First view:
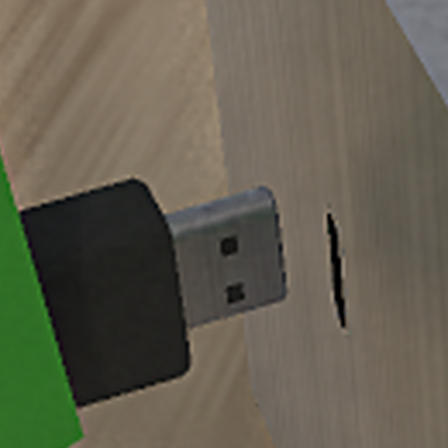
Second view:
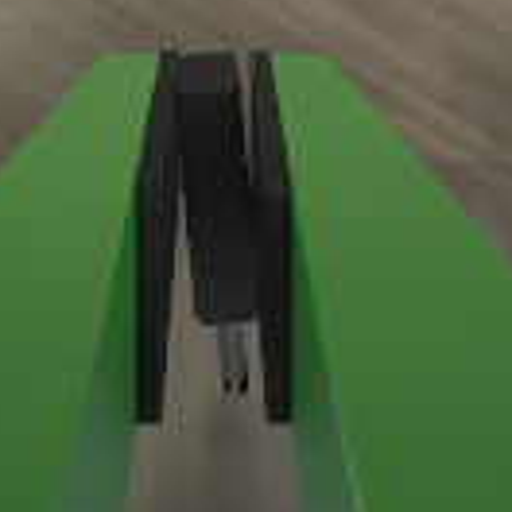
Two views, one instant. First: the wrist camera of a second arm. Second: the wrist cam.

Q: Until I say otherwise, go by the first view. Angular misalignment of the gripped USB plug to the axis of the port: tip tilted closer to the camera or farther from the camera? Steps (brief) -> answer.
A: If it were straight, the gripped USB plug would be seen about 81° from end-on
It's seen about 78° from end-on
Its rear end leans 81 - 78 = 3° closer to the camera, so its tip points farther from the camera
Final answer: Farther
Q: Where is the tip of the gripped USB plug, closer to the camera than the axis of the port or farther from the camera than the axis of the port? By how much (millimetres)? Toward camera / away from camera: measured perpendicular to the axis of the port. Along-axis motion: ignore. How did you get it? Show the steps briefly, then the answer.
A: The first view: tip at (277, 242), port at (337, 271)
The second view: tip at (233, 358), port at (234, 371)
Let g be the gap along the axis, d the offset away from the first view's camera, and s the offset downward in the first view
s ≈ -2.6 mm
In the first view it looks 3.1 mm out along the axis: 0.98 g + 0.18 d = 3.1
In the second view it looks -0.2 mm across the axis (right is positive): 0.77 d - 0.64 s = -0.2
Solving: g = 3.6 mm, d = -2.4 mm
Final answer: Closer, 2.4 mm
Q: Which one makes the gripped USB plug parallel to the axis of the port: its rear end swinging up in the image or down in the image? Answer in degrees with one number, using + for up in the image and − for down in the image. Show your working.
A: Tip at (277, 242)
10 mm back along its center line: (120, 289)
If it were straight, that would be at (116, 279)
The difference has a component of 10.6 px down in the image
At about 16.71 px/mm, that's 10.6 / 16.71 = 0.6 mm
Its rear end leans asin(0.6 / 10) = 3° that way, so its tip points up in the image
Final answer: +3
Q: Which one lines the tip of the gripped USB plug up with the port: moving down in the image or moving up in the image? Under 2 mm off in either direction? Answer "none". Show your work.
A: Tip at (277, 242), port at (337, 271)
Gap along the axis ≈ 3.6 mm
Pushed straight in, it lands at (334, 229)
Its miss has a component of 41.8 px up in the image
Scale that way ≈ 16.39 px/mm
Offset = 41.8 / 16.39 = 2.6 mm
Final answer: Down
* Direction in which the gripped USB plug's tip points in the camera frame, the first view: [0.95, -0.28, 0.17]
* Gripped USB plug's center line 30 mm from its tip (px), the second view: (207, 74)
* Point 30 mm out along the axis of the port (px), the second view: (235, 96)
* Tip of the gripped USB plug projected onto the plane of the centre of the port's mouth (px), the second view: (232, 391)
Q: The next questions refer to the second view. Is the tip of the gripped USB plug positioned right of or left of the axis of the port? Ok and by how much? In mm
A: Left, 0.2 mm
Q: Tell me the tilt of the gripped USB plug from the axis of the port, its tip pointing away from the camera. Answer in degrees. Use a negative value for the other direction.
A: -1
